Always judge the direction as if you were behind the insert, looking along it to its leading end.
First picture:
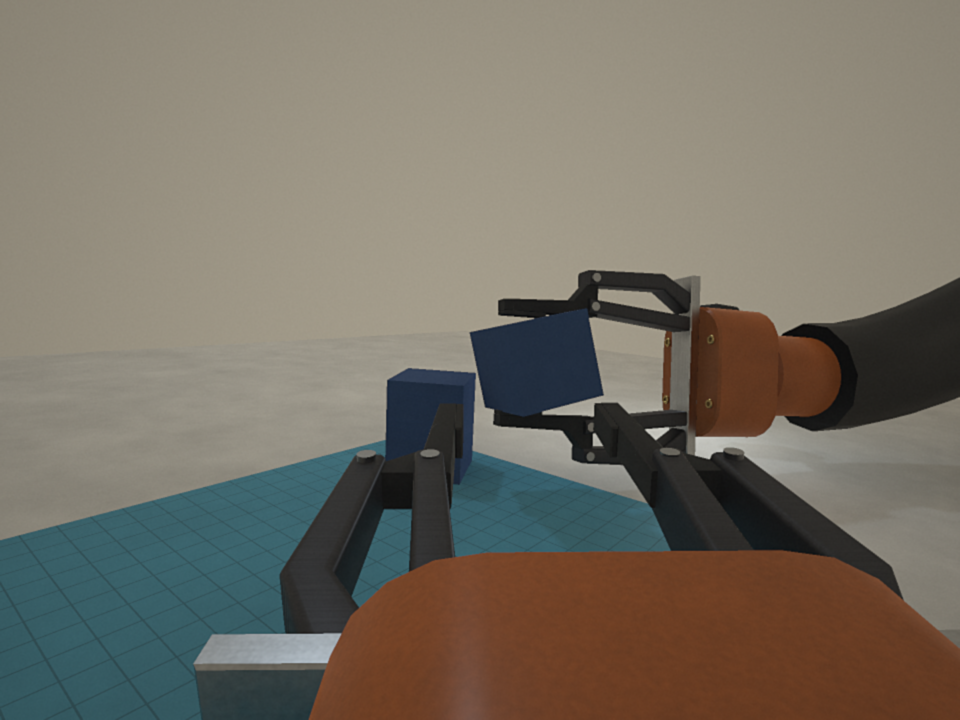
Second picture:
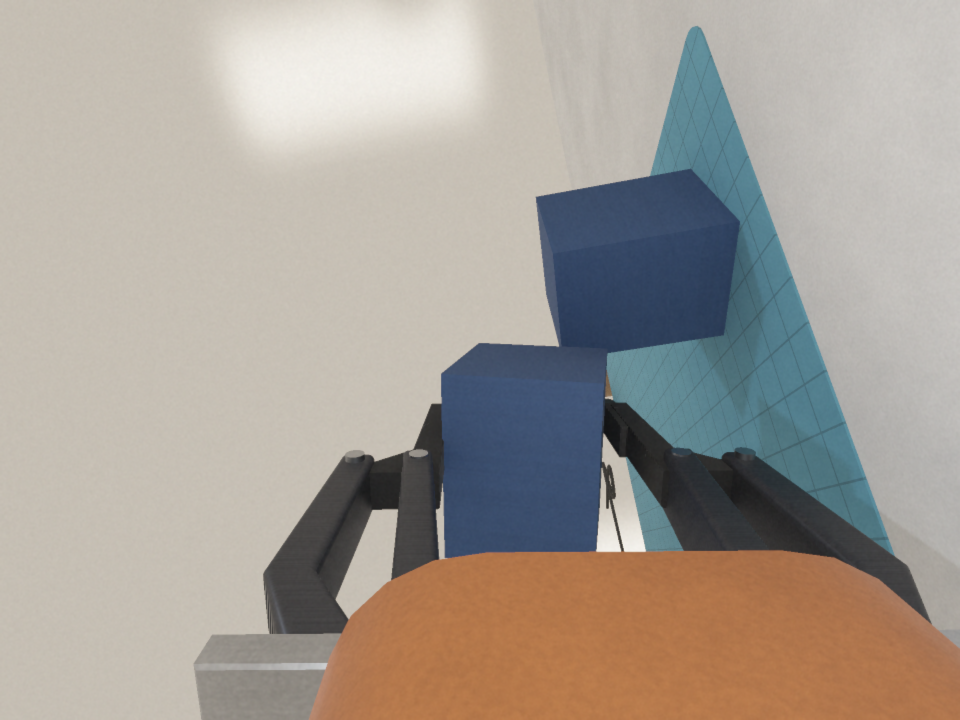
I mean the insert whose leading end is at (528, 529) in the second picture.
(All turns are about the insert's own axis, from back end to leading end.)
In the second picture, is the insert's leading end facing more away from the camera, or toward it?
Away
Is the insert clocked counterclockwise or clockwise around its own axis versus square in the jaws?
Clockwise
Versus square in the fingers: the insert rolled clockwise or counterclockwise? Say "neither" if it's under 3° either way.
Clockwise
